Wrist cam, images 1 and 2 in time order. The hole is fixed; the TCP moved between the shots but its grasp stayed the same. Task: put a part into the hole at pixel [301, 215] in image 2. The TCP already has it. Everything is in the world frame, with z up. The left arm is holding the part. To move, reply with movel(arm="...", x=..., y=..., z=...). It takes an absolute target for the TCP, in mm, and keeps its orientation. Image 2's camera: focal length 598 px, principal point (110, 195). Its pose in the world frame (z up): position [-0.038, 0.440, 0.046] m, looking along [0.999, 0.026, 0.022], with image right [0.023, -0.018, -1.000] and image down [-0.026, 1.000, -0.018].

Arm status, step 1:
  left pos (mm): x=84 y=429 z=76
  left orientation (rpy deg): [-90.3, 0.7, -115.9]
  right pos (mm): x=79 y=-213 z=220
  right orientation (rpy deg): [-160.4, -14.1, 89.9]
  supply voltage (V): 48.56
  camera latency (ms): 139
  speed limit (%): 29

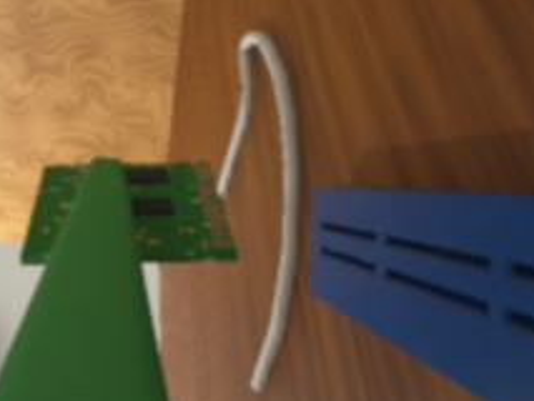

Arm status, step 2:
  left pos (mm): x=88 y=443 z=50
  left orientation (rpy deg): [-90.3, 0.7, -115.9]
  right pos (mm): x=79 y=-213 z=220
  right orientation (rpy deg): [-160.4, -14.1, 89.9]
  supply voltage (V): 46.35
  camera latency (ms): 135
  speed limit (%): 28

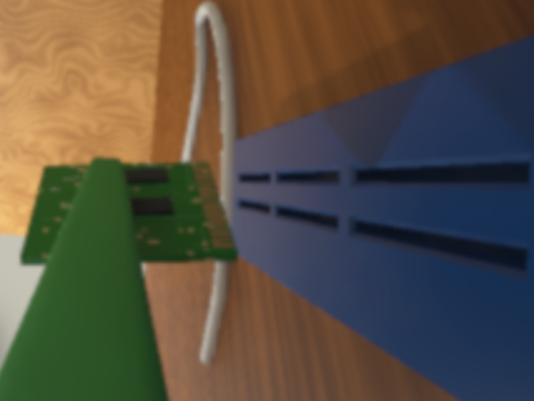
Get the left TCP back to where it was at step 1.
movel(arm="left", x=84, y=429, z=76)
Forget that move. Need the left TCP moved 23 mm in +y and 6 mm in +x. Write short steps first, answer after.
Now at x=88 y=443 z=50
Move by x=6 y=23 z=0
x: 88 + 6 = 94
y: 443 + 23 = 466
z: 50 + 0 = 50
=> movel(arm="left", x=94, y=466, z=50)
